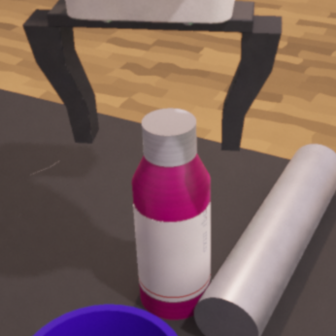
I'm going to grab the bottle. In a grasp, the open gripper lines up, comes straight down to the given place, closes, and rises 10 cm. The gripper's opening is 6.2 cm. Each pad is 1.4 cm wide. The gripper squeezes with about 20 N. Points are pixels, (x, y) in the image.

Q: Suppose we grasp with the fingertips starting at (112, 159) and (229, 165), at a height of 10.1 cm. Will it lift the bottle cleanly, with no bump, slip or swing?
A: Yes
